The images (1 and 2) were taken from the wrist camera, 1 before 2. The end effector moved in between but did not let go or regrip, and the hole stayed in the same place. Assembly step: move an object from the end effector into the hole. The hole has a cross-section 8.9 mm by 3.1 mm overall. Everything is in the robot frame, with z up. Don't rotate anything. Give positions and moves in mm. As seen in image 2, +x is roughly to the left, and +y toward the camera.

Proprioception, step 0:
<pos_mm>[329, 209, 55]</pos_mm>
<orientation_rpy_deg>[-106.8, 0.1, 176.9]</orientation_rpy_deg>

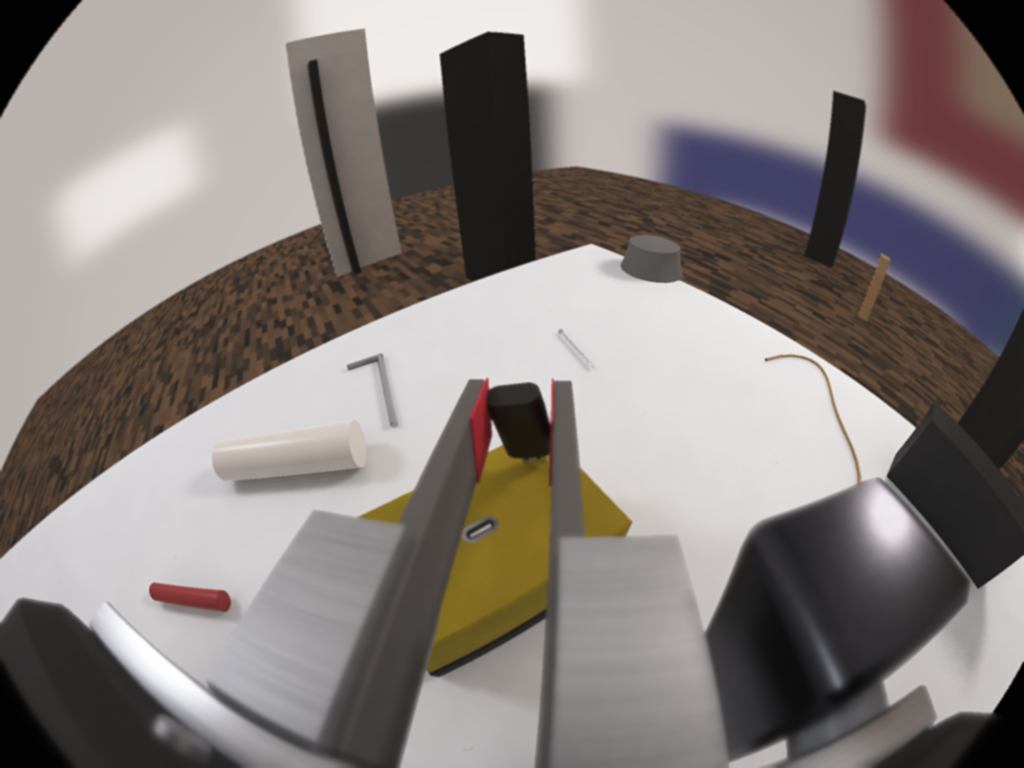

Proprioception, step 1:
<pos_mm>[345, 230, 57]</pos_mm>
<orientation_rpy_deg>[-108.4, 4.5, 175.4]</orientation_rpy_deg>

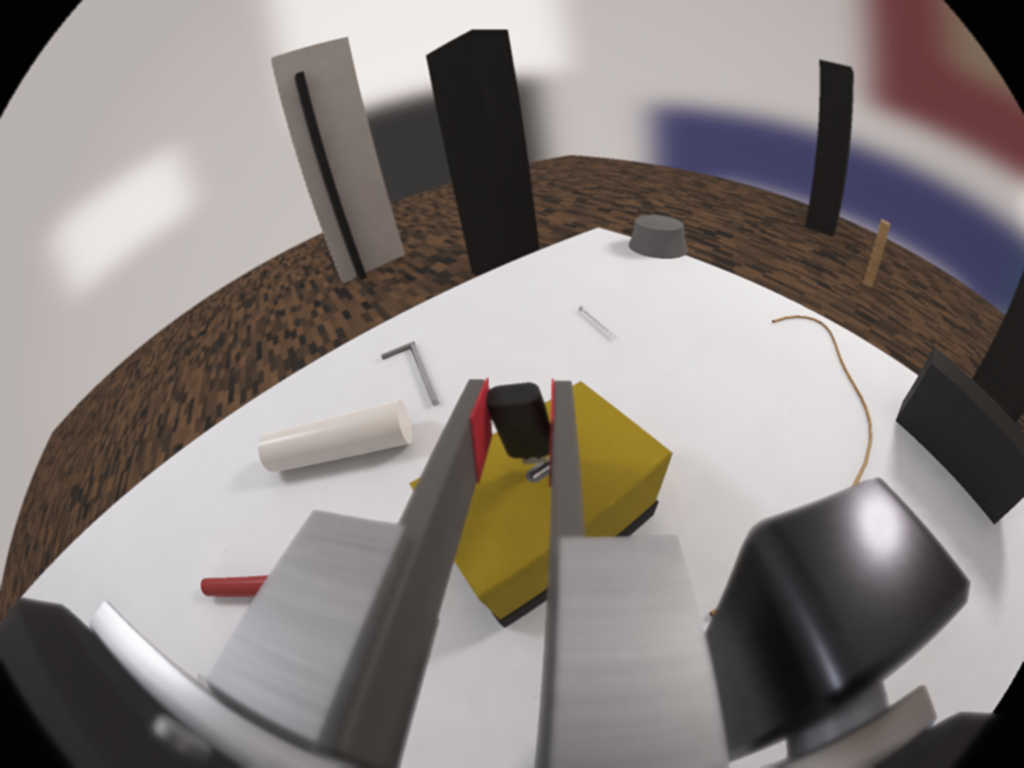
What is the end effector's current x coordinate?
345
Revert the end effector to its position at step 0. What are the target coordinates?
[329, 209, 55]
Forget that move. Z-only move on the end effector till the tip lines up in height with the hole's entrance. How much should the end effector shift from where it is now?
[0, 0, -3]
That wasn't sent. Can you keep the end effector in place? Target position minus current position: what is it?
[0, 0, 0]
